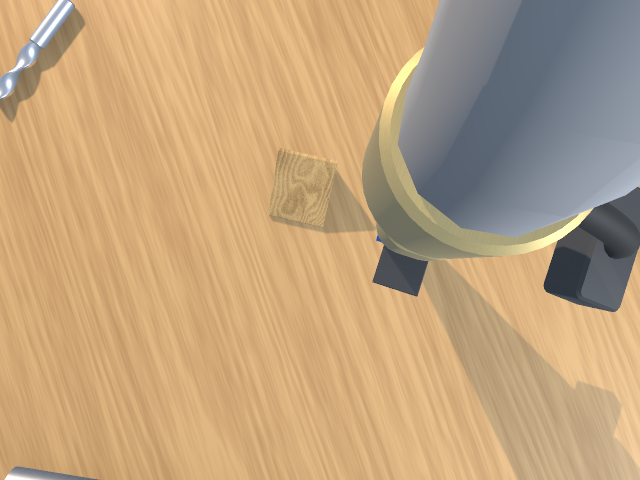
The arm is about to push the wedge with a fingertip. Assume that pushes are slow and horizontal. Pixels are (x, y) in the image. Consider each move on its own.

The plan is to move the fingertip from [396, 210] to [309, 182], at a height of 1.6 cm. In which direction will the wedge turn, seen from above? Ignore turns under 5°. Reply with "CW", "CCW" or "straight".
straight

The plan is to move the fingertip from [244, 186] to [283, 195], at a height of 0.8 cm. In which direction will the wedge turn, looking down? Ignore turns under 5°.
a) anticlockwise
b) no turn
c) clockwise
a

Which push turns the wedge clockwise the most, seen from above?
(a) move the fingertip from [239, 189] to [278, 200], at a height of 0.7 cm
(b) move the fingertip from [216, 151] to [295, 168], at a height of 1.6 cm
(b)

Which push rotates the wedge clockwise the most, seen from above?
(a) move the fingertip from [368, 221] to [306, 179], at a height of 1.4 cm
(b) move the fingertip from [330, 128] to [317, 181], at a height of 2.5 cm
(b)
